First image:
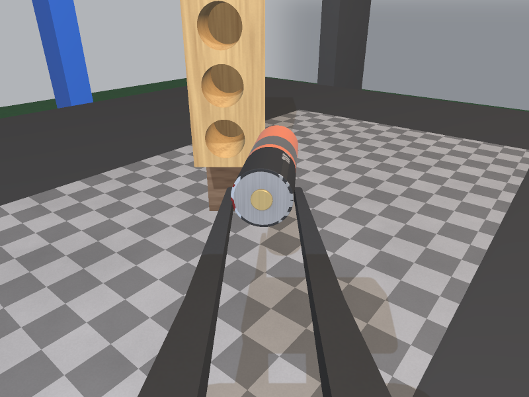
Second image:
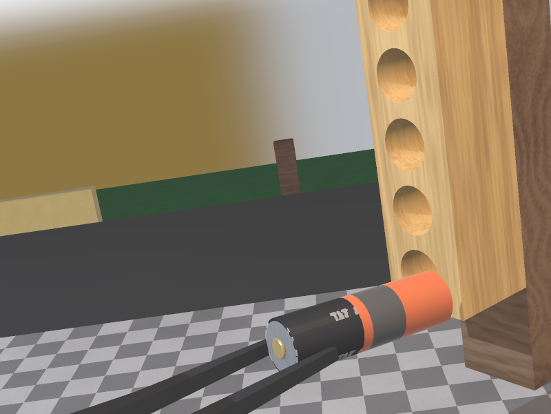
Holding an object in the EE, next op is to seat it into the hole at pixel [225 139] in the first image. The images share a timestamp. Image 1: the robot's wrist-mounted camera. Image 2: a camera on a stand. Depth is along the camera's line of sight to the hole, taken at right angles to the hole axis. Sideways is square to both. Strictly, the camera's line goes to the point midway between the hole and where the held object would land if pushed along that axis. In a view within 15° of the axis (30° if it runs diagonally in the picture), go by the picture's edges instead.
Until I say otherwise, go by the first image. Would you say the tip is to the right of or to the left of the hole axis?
right
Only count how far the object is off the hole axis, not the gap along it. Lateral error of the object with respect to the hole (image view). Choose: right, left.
Right
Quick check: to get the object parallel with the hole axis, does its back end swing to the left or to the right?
right
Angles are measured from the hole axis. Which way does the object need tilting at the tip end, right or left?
Left
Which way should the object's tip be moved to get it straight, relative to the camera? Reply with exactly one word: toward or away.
toward
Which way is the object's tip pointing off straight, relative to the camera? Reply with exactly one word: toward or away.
away
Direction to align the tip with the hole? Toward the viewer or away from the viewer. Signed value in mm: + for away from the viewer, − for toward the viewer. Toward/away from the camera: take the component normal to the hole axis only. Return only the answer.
6.7
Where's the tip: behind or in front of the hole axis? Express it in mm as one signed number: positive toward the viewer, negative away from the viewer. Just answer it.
6.7
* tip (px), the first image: (277, 146)
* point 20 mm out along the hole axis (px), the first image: (221, 151)
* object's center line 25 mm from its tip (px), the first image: (273, 160)
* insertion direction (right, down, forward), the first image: [0.00, -0.44, 0.90]
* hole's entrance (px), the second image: (419, 274)
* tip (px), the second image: (434, 297)
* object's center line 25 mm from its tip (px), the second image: (383, 314)
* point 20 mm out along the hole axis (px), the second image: (386, 289)
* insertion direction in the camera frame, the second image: [0.79, -0.27, 0.56]
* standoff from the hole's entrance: 21.7 mm
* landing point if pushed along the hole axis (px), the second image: (470, 279)
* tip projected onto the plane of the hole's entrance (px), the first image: (276, 133)
